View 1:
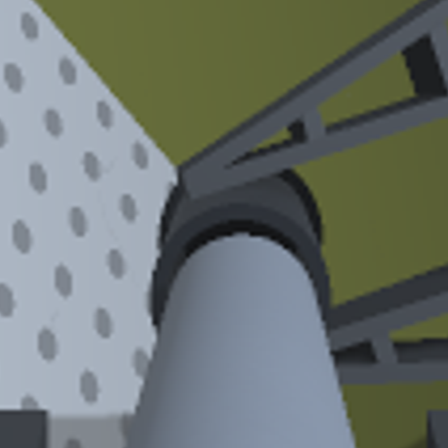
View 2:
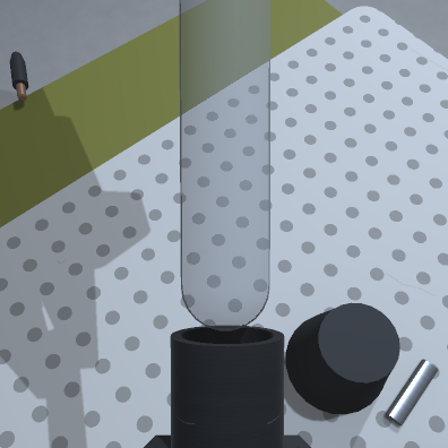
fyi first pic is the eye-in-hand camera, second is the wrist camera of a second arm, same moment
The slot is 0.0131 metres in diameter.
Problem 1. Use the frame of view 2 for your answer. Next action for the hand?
It's lined up and straight, so push it straight in.

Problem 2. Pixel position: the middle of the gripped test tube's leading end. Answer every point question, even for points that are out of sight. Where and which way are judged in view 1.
[242, 300]

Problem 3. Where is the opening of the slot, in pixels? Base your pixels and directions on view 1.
[240, 296]

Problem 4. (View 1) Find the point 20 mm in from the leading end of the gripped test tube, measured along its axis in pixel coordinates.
[241, 342]

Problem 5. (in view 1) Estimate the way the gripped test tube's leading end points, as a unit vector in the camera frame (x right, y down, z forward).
[-0.02, 0.15, 0.99]

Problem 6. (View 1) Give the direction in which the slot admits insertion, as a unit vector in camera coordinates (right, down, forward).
[-0.02, 0.15, 0.99]

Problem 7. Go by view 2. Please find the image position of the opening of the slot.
[227, 334]

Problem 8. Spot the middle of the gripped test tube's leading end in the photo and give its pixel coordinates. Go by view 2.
[225, 329]

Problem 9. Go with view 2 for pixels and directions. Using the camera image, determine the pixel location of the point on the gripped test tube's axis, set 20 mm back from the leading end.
[225, 185]

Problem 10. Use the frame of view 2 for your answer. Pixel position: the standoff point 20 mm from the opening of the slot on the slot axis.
[227, 191]

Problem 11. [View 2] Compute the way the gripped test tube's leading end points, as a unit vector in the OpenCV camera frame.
[0.00, 1.00, 0.04]

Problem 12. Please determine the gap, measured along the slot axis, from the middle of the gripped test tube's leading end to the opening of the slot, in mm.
0.7

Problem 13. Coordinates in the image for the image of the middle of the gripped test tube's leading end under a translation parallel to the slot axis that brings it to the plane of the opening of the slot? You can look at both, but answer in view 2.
[225, 334]

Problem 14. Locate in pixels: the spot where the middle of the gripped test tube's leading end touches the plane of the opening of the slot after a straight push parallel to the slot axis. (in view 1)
[242, 299]
